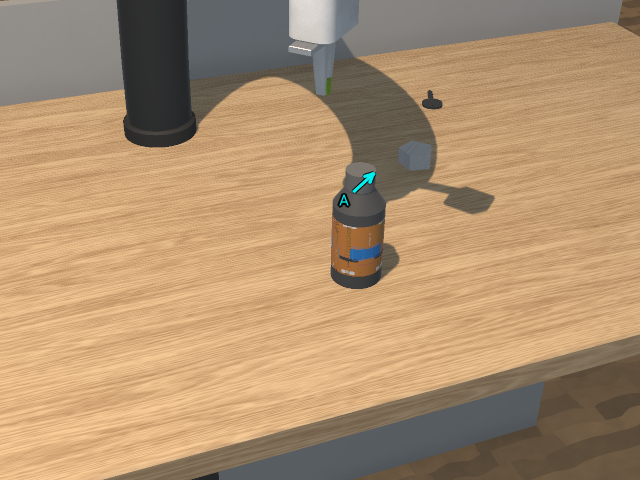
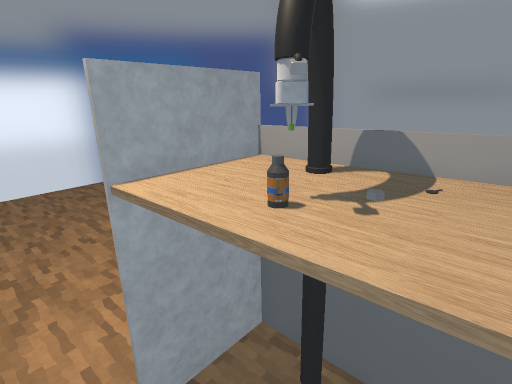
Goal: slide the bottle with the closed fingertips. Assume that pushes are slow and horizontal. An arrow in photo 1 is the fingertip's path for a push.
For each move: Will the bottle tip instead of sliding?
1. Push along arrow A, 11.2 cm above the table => Yes.
